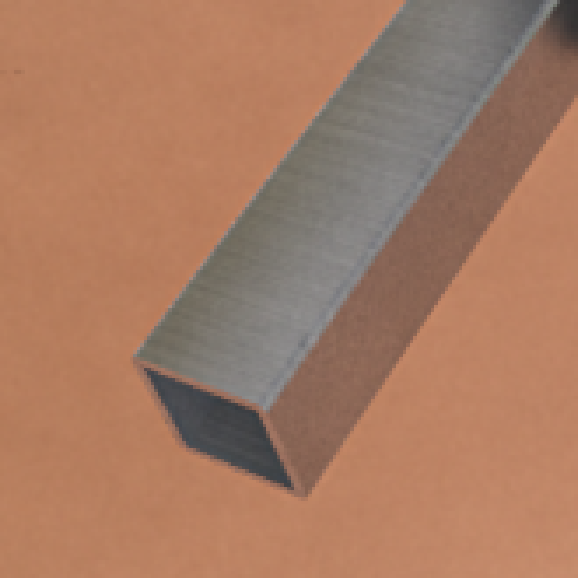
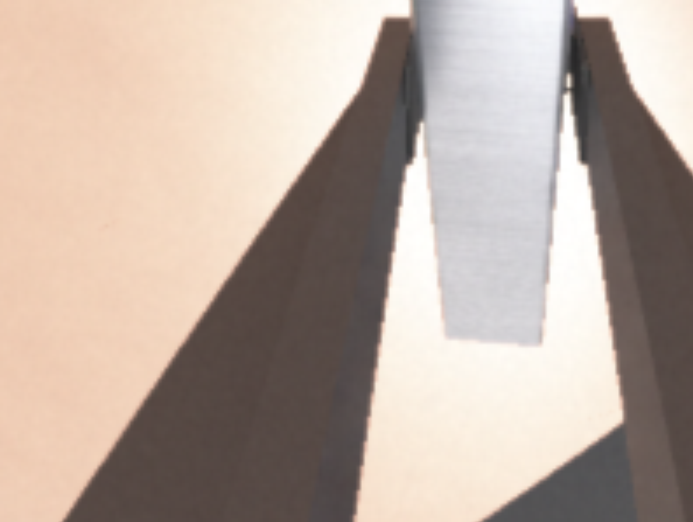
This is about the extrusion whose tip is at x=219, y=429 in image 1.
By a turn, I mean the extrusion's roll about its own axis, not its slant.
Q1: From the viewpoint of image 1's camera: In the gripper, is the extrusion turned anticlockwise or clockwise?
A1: Anticlockwise
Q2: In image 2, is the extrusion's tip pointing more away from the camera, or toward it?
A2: Away
